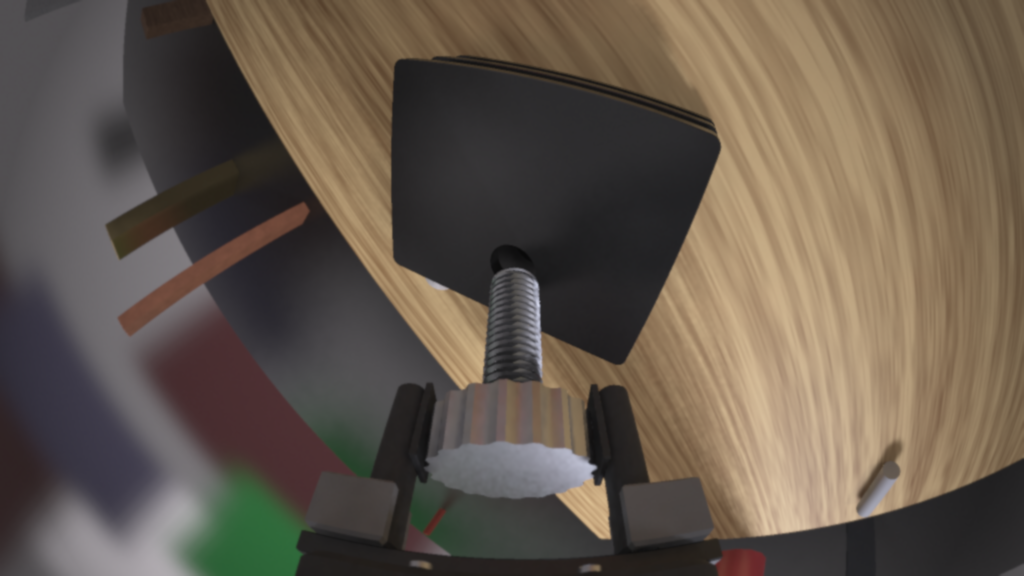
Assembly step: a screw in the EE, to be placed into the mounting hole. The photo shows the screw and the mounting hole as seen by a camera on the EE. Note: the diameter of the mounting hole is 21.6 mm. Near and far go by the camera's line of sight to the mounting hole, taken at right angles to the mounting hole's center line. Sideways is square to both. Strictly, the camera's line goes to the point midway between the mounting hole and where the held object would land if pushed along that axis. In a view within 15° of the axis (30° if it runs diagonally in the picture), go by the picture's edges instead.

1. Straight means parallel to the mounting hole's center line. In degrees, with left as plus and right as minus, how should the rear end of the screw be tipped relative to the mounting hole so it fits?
+25°
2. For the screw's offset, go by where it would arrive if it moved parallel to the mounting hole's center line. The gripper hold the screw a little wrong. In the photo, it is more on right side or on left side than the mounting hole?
Right side
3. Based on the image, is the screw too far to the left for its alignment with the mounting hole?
No
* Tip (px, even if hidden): (514, 284)
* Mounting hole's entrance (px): (512, 267)
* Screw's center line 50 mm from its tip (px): (512, 387)
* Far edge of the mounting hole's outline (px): (499, 281)
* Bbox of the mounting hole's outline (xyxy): [490, 244, 535, 289]
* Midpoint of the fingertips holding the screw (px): (511, 401)
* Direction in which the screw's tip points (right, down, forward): [0.02, -0.67, 0.74]
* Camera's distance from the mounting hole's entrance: 16.0 cm
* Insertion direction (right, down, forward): [0.45, -0.51, 0.74]
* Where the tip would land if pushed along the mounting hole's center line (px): (521, 276)
